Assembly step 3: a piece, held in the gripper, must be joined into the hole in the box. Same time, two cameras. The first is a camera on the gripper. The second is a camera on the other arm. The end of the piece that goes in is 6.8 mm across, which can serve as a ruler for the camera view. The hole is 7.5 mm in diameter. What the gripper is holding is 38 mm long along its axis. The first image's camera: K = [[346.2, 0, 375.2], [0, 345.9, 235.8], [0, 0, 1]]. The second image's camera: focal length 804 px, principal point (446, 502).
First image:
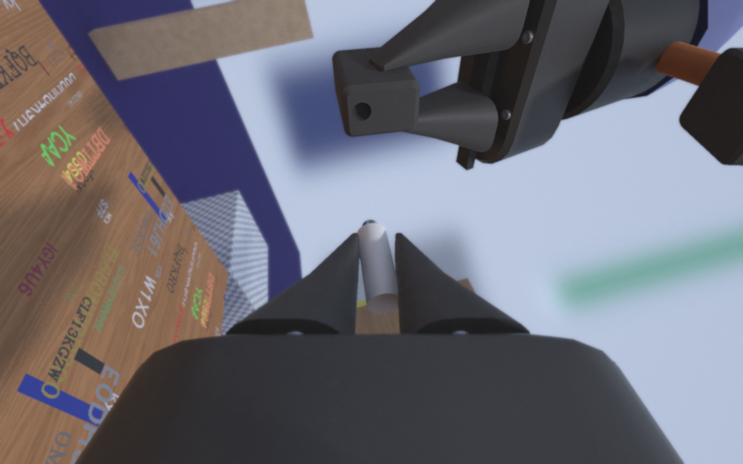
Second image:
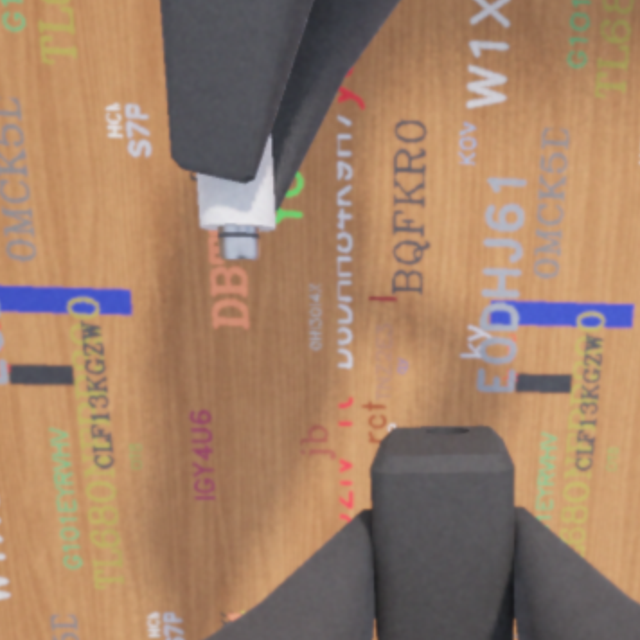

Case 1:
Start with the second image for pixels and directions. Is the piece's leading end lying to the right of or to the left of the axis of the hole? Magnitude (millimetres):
Left, 33 mm

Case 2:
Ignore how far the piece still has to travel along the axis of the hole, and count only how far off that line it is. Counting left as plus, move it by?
-33 mm

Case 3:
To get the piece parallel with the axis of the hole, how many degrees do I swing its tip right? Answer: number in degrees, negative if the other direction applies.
1

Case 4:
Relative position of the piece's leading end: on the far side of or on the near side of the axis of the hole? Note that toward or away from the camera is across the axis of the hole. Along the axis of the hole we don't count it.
Far side

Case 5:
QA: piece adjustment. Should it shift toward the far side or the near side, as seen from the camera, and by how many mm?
Near side, 7 mm
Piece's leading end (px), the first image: (369, 224)
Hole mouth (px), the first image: (361, 111)
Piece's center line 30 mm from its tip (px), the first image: (381, 285)
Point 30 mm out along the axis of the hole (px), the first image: (375, 154)
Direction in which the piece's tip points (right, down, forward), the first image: [-0.14, -0.71, 0.69]
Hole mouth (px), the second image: (447, 430)
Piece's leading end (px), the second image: (240, 260)
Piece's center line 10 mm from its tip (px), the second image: (236, 195)
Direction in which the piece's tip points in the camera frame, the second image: [0.00, 0.98, 0.22]
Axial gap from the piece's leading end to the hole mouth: 28 mm
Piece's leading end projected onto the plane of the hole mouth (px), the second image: (253, 431)
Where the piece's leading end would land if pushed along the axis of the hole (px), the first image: (359, 181)

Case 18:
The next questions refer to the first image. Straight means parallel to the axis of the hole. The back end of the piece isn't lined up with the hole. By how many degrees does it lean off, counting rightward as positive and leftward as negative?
-2°

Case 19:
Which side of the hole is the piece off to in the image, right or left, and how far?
Left, 9 mm

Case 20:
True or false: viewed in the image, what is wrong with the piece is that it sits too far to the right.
False
